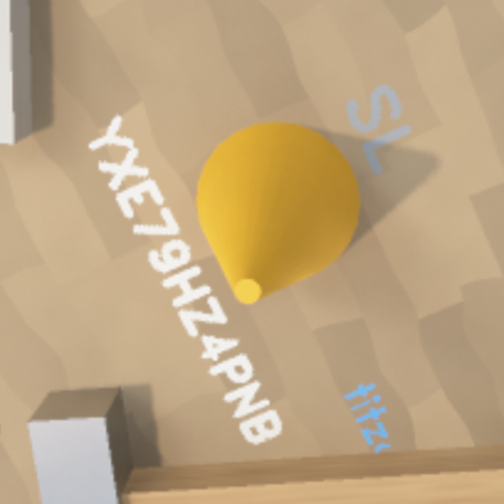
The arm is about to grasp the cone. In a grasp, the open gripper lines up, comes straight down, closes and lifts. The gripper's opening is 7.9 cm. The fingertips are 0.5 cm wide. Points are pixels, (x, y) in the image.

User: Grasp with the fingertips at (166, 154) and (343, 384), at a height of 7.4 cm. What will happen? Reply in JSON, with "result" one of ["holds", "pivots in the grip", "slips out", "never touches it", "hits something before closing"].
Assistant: {"result": "holds"}
